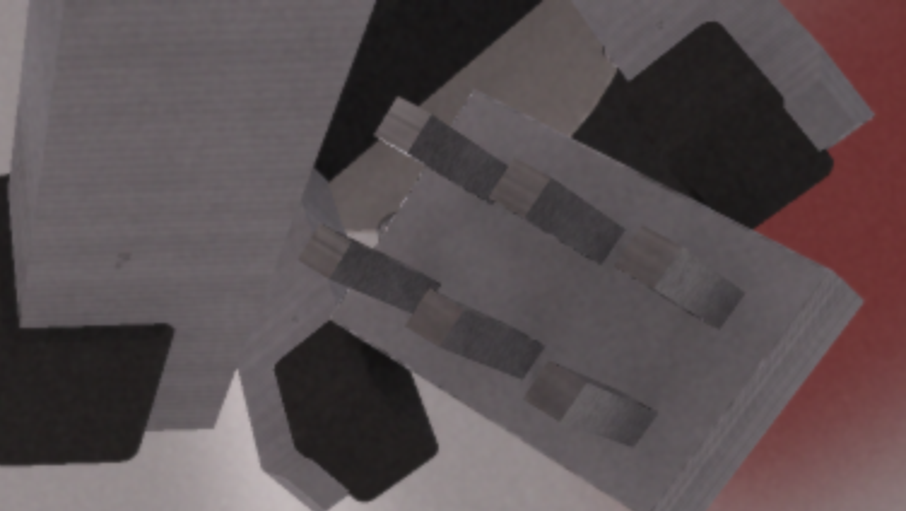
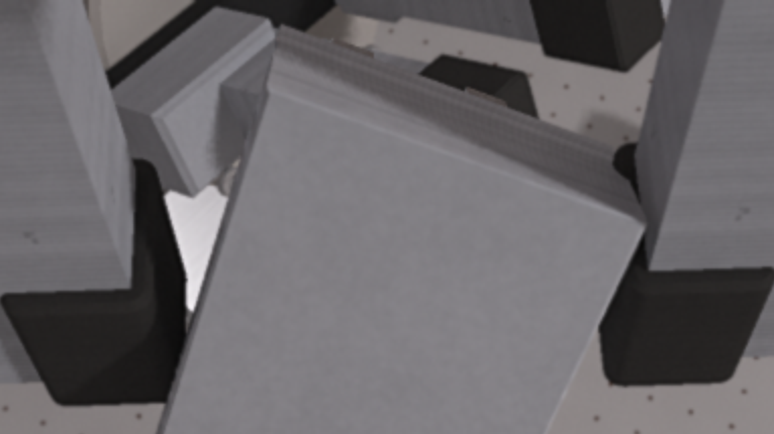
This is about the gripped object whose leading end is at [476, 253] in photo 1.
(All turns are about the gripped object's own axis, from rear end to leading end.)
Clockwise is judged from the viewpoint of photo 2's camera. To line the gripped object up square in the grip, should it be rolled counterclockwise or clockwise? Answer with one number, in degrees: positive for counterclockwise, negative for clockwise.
21.7
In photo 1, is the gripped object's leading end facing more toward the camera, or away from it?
toward
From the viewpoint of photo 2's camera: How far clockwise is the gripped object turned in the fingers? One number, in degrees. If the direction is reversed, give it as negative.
21.7
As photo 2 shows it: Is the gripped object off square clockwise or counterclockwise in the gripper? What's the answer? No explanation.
clockwise
